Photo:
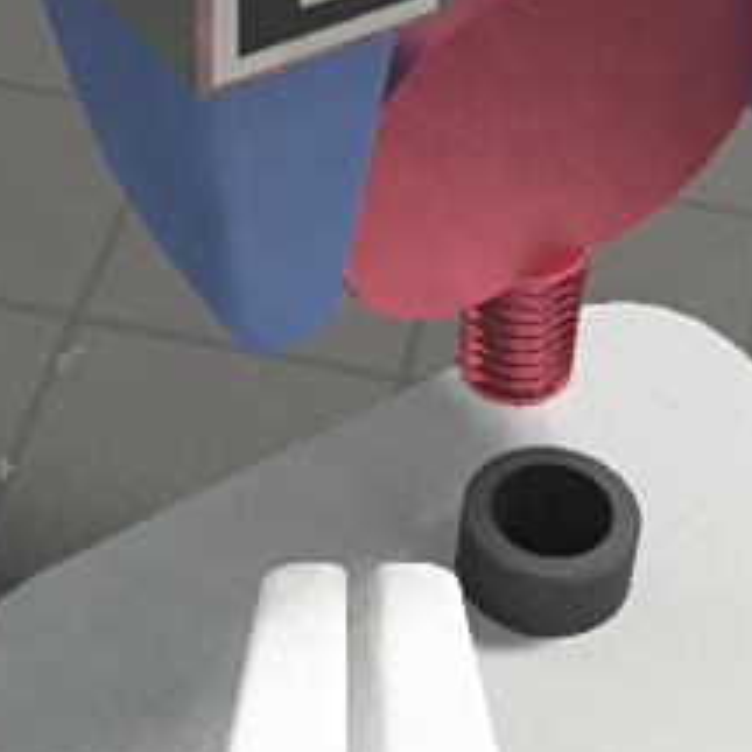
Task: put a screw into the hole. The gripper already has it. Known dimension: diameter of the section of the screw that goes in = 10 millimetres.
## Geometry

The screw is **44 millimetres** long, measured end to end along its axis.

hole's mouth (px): (552, 509)
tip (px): (513, 366)
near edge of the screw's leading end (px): (506, 408)
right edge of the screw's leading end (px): (570, 374)
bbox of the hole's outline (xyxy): [489, 463, 613, 558]
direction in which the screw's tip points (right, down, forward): [-0.04, 0.76, 0.65]
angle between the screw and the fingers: 0 degrees
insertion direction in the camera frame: [-0.05, 0.76, 0.64]
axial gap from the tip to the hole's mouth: 9 mm
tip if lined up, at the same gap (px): (563, 436)
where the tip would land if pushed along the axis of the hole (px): (503, 440)
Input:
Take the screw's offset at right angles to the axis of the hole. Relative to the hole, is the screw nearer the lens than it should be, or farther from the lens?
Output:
Farther
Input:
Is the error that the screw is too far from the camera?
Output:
Yes
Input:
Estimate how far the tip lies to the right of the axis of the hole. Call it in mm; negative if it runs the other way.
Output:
-5
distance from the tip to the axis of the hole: 9 mm
